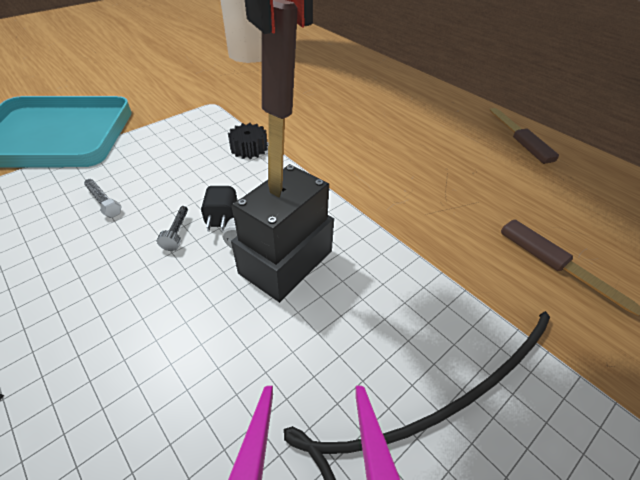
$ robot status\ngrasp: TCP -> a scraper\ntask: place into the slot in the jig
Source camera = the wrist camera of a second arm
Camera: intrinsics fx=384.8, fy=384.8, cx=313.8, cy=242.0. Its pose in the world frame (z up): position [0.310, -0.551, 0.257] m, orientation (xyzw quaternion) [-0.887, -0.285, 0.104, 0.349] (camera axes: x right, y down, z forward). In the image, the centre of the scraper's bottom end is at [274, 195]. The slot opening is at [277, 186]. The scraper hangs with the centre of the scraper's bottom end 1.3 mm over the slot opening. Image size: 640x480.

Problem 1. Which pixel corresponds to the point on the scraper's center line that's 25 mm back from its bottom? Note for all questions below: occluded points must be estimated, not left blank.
[275, 163]
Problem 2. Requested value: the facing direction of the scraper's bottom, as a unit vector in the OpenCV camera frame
[-0.09, 0.75, 0.66]
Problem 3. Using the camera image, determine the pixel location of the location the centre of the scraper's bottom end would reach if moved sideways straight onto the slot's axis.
[277, 185]
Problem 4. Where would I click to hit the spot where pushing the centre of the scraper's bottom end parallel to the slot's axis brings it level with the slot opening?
[275, 196]
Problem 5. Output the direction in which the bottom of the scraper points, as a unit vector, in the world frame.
[0.00, -0.13, -0.99]
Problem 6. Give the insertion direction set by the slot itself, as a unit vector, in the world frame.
[0.00, 0.00, -1.00]
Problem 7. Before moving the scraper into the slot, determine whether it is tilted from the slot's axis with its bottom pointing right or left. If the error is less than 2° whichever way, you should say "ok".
Left
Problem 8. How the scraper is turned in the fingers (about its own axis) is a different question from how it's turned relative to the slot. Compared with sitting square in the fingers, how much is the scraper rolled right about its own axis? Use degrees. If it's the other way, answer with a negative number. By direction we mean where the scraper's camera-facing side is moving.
23
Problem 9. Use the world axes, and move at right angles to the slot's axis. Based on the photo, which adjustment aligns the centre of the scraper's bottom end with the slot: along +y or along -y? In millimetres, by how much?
9.5 mm +y
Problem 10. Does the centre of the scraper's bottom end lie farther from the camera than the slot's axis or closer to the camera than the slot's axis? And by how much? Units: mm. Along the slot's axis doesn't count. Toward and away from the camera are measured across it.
10.4 mm closer
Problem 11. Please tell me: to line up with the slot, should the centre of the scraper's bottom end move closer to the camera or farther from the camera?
Farther
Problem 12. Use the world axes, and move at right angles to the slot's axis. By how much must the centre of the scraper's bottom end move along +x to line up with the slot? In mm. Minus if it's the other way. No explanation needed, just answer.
-5.1
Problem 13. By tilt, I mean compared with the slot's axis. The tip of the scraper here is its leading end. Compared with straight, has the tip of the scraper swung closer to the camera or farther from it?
closer
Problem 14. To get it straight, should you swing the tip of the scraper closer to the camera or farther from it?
farther
